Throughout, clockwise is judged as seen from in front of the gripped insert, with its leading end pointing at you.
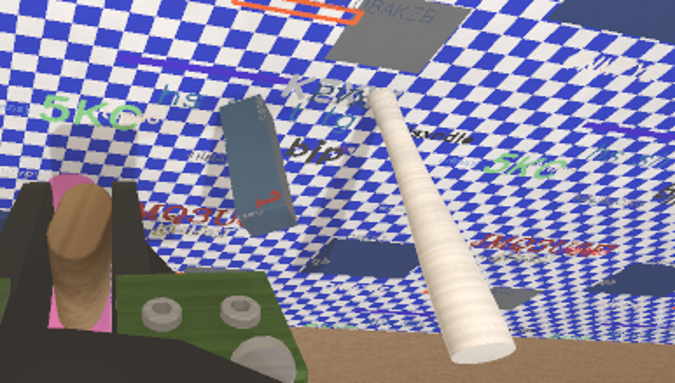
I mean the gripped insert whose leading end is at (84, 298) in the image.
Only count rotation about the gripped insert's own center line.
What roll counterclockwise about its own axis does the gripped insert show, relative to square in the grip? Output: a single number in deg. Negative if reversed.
20
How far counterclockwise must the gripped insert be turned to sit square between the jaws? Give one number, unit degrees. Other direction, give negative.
-20
